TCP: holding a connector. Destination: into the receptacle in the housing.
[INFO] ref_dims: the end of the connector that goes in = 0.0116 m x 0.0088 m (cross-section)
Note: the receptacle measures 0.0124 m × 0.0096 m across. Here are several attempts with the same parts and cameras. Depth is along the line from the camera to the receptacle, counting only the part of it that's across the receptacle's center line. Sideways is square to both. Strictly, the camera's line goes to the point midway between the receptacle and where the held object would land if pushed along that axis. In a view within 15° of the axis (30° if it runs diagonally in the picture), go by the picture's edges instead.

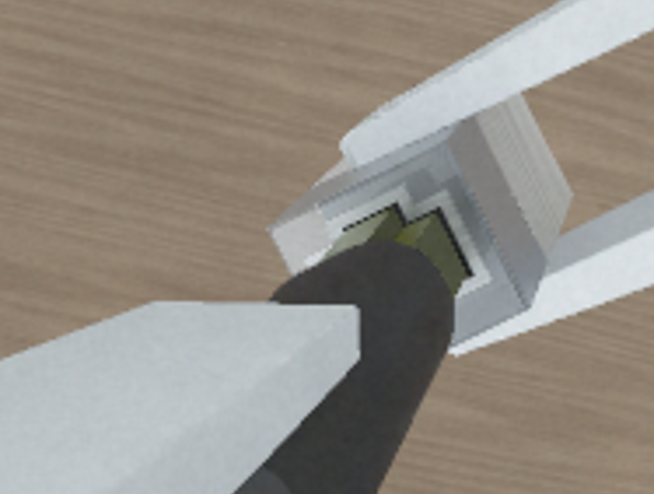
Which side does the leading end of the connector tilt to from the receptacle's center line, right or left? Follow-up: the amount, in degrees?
0 deg
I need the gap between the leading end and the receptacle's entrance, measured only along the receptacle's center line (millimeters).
0.2 mm

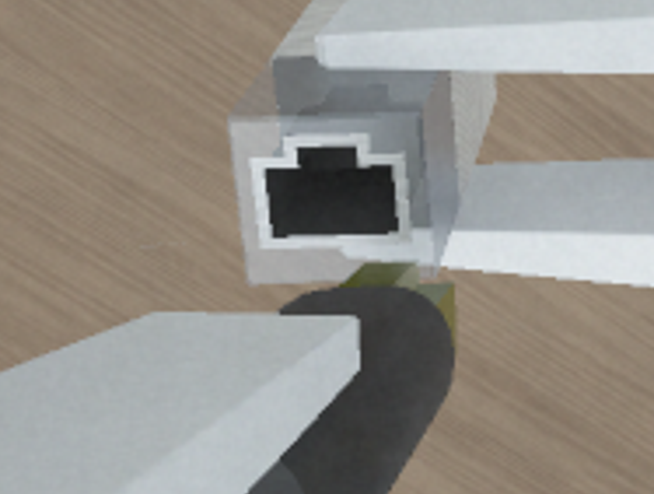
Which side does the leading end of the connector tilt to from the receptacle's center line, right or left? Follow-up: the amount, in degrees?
Right, 7 deg
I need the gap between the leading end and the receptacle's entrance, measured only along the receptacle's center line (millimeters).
8.6 mm

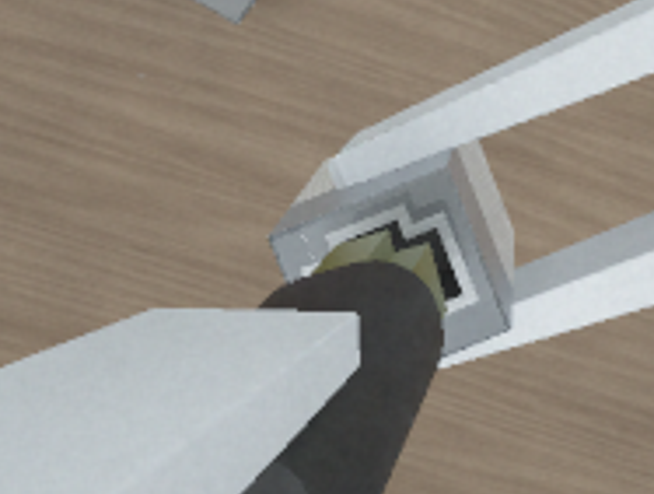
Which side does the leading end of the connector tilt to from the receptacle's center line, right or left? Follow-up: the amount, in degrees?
Right, 4 deg
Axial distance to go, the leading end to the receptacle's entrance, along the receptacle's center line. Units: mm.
Unclear when looking along the axis: roughly 3 to 21 mm. A look from the side would settle it.

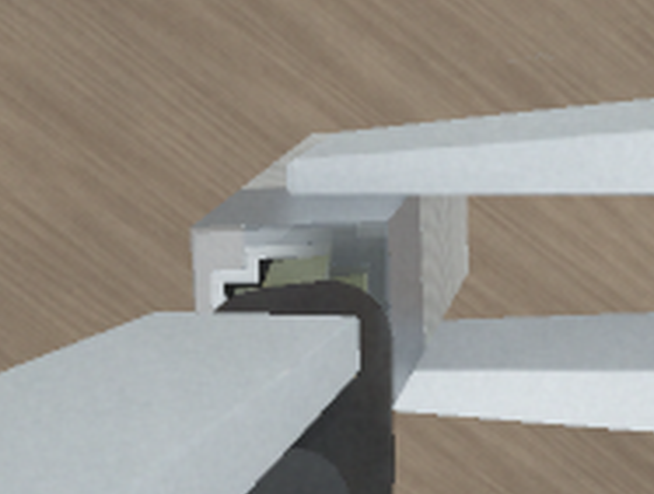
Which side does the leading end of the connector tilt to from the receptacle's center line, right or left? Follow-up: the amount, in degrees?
Left, 12 deg
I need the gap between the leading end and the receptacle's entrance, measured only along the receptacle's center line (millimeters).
3.4 mm

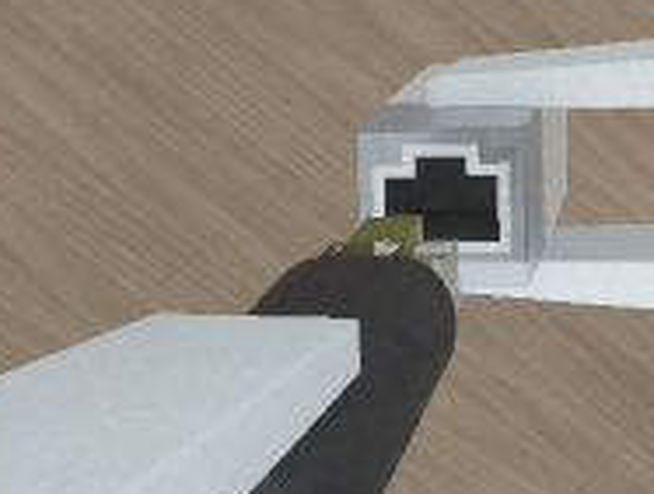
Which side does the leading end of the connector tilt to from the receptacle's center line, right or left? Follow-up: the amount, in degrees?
0 deg
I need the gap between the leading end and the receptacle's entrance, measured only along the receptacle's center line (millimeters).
24.5 mm

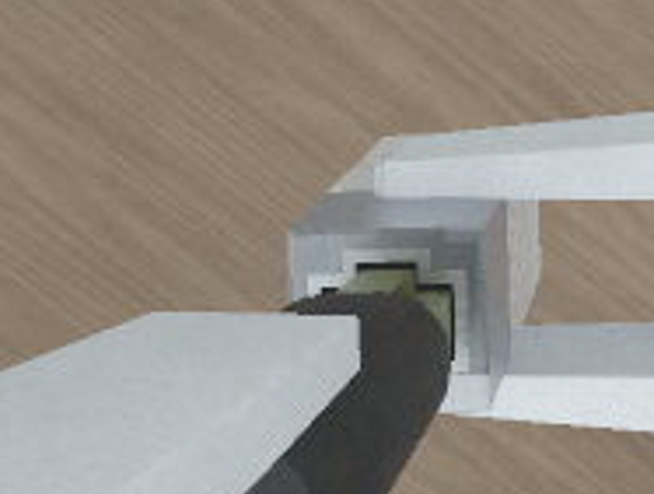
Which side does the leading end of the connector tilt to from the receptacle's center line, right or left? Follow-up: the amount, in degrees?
Left, 1 deg
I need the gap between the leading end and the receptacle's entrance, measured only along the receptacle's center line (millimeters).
0.8 mm

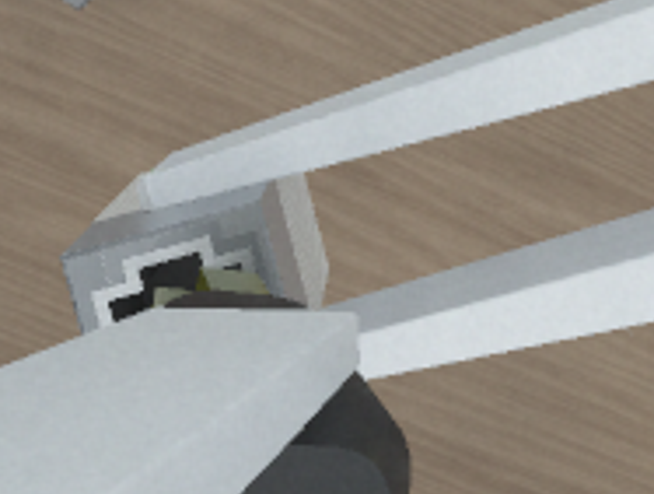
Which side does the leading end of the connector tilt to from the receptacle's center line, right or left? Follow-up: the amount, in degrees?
Left, 9 deg
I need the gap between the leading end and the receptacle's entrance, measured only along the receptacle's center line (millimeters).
8.7 mm

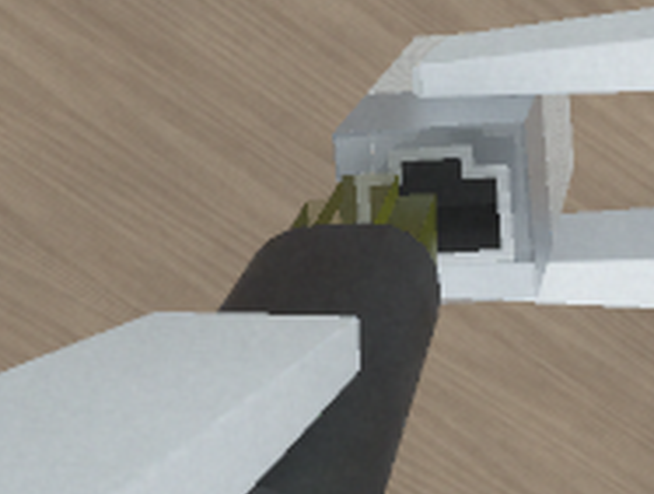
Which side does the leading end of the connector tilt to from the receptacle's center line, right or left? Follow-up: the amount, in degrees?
Left, 3 deg
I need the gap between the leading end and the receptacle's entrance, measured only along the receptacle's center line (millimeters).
6.3 mm
